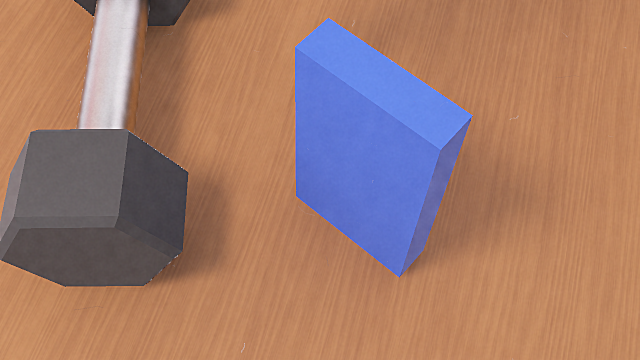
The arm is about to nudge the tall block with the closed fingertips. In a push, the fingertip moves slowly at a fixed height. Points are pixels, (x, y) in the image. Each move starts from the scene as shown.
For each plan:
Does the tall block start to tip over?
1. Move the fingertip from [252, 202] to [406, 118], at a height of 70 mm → Yes
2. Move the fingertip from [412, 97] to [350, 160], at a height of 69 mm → Yes
